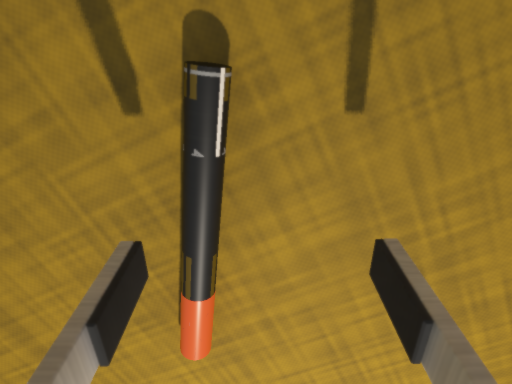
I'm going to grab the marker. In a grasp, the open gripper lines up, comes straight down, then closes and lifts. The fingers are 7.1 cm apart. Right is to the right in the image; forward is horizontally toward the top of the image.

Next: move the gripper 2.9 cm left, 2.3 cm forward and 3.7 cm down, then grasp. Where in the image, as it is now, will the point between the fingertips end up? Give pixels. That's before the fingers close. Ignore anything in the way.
[183, 149]

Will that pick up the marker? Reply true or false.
true
